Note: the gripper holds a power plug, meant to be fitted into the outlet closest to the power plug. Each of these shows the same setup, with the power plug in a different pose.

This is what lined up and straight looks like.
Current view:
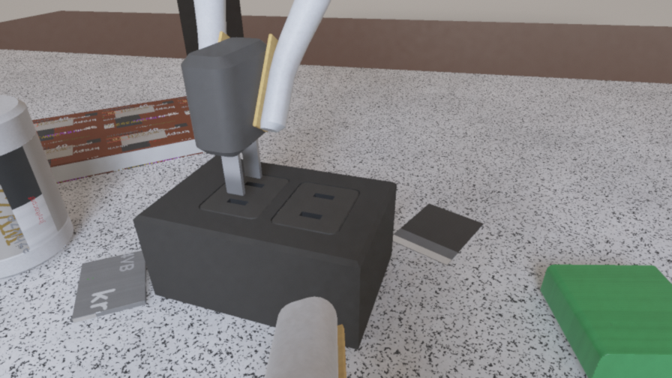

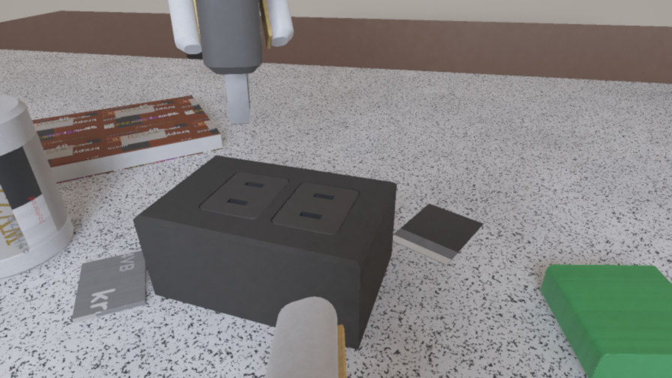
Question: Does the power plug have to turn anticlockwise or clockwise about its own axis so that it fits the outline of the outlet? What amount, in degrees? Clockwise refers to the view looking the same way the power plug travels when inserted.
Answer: 27.8° clockwise

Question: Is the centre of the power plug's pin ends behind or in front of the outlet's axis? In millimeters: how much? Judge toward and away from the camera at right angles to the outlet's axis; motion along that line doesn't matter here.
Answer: 1.6 mm behind

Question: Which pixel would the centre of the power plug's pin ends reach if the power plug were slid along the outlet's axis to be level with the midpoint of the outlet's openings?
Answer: (250, 190)

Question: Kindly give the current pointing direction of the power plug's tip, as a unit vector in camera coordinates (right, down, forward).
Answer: [-0.02, 0.86, 0.51]

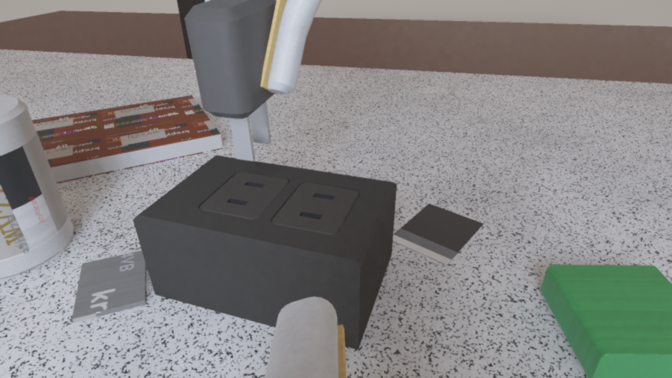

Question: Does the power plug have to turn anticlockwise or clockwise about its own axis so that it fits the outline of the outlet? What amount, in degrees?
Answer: 1.3° clockwise

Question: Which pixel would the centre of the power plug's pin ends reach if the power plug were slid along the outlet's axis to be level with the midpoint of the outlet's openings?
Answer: (259, 192)

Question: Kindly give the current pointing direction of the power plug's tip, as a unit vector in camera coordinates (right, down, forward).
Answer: [0.03, 0.84, 0.54]

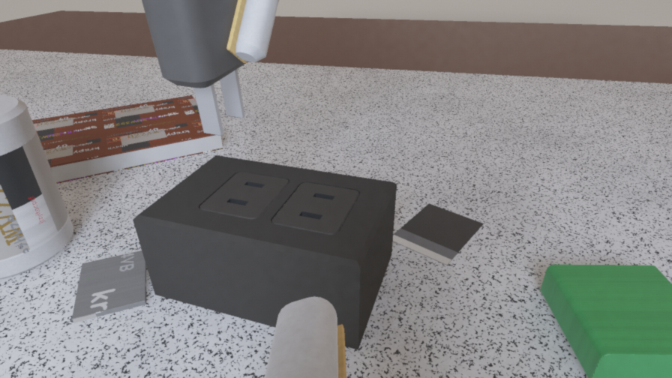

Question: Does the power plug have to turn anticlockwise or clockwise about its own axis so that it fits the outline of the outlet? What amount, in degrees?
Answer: 2.6° anticlockwise

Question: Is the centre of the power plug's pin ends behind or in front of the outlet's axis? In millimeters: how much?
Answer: 3.5 mm in front

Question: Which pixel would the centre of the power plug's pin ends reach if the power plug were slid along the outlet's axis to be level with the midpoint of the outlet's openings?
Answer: (236, 199)

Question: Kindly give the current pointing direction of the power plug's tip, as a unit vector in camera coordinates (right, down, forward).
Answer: [0.04, 0.82, 0.57]

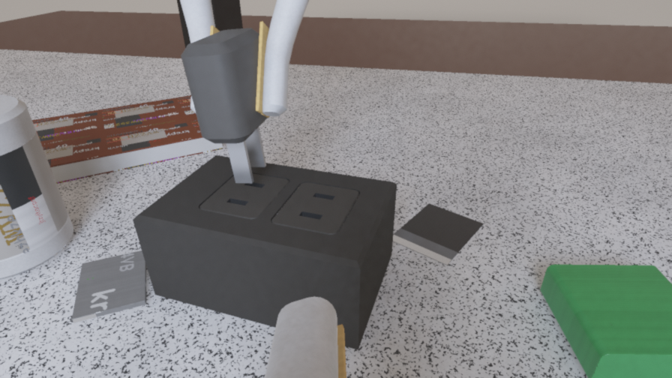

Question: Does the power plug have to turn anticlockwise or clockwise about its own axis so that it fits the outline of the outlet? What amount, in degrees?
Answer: 6.4° clockwise

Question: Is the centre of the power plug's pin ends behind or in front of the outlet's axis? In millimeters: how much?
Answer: 3.5 mm behind

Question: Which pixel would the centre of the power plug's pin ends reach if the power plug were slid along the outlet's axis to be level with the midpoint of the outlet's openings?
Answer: (253, 187)

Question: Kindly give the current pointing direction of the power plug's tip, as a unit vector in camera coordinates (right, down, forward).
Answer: [0.10, 0.87, 0.47]

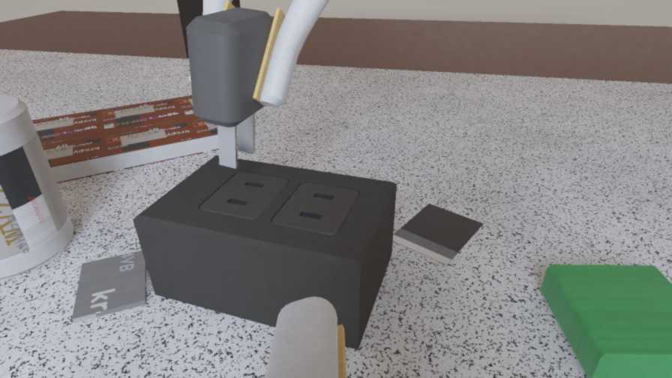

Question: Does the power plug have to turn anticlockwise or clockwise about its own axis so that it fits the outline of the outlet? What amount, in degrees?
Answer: 0.7° clockwise

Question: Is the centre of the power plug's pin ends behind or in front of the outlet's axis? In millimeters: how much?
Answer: 4.2 mm behind

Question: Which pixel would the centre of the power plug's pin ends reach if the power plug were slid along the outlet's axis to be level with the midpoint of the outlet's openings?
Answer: (241, 187)

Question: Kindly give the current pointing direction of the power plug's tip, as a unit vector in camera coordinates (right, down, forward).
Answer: [-0.09, 0.86, 0.51]

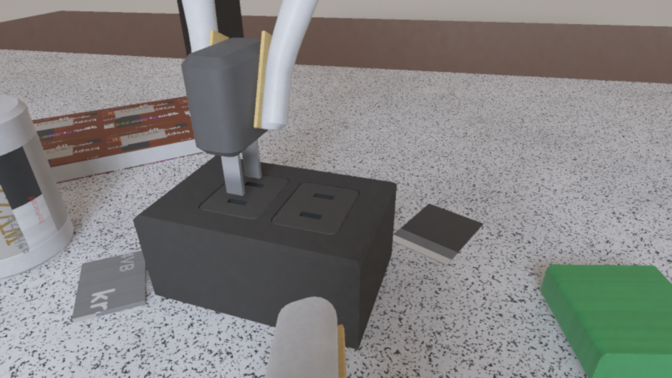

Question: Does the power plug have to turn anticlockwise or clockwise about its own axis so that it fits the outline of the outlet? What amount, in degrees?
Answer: 0.0°

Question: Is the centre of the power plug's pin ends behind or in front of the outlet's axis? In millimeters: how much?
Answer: 0.4 mm behind

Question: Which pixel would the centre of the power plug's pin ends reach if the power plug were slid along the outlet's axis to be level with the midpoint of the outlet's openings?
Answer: (245, 192)

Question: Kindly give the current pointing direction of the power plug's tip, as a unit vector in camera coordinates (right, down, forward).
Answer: [0.01, 0.86, 0.50]
